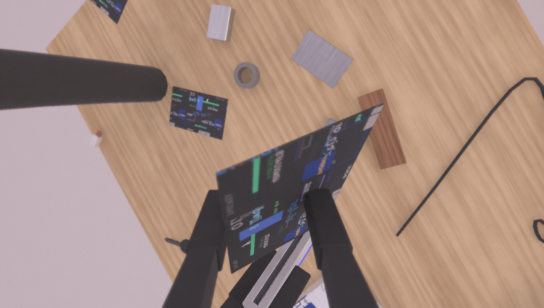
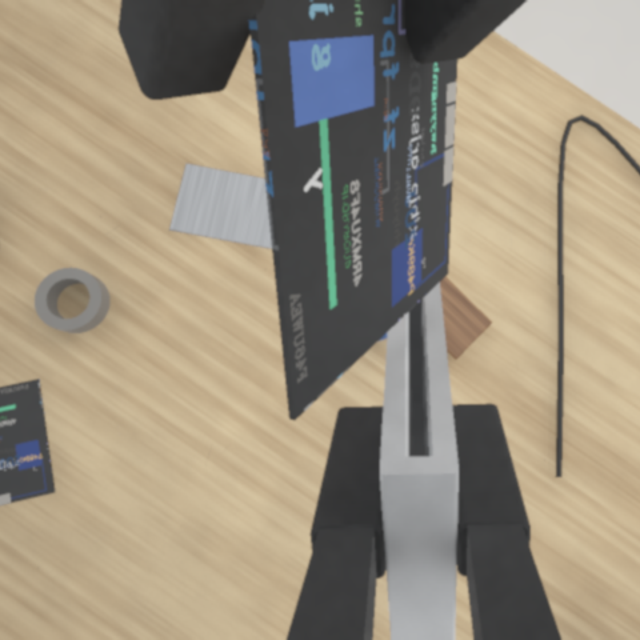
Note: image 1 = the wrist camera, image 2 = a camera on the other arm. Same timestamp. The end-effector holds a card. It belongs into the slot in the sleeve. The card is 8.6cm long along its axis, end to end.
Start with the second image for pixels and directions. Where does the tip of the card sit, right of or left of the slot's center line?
Left
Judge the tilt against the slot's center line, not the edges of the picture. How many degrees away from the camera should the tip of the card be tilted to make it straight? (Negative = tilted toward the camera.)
2°
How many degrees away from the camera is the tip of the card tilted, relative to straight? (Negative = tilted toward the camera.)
-2°
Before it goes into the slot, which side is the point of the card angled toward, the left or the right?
It's angled toward the left.
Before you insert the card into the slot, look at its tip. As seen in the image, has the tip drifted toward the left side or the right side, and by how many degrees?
The left side, 2 degrees
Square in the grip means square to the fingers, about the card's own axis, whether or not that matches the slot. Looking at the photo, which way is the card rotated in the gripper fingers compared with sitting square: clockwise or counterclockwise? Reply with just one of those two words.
counterclockwise
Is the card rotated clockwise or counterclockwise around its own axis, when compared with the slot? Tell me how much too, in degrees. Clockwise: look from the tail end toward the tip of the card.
Clockwise, 25 degrees
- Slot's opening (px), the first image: [288, 252]
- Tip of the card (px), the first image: [280, 245]
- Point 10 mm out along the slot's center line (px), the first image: [289, 245]
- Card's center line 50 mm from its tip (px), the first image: [292, 198]
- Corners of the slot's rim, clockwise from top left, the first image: [313, 209], [318, 212], [257, 305], [252, 301]
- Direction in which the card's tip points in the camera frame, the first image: [-0.07, 0.60, 0.80]
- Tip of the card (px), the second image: [386, 331]
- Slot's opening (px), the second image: [416, 339]
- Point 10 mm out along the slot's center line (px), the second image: [415, 286]
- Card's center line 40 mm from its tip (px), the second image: [383, 73]
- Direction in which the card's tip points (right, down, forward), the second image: [-0.02, 0.89, 0.46]
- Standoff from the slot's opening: 2 mm
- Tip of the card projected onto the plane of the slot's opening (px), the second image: [386, 340]
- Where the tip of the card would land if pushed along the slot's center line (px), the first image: [280, 247]
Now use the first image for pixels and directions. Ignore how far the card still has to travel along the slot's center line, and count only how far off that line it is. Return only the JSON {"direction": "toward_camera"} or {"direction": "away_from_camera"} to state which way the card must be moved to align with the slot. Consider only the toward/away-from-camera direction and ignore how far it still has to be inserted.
{"direction": "toward_camera"}
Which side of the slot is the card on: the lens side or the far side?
the far side
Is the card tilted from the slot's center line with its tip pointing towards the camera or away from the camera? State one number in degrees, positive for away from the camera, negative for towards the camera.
-1
